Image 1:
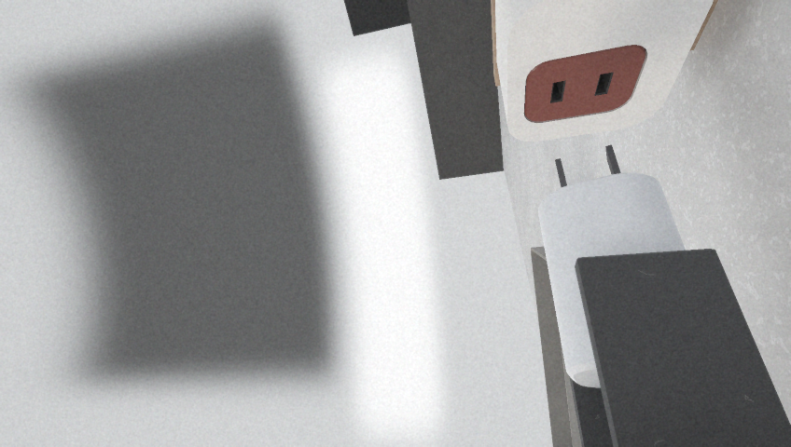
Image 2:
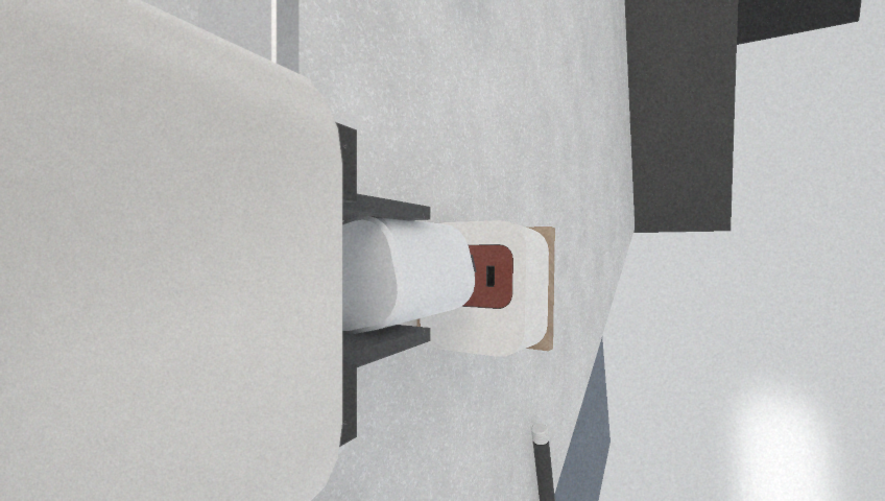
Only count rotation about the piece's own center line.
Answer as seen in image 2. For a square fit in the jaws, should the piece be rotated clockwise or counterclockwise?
clockwise

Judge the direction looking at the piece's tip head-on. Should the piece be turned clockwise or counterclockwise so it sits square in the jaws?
counterclockwise

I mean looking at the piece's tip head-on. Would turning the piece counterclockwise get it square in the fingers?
yes

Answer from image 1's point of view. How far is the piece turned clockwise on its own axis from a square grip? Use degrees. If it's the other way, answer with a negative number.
-14
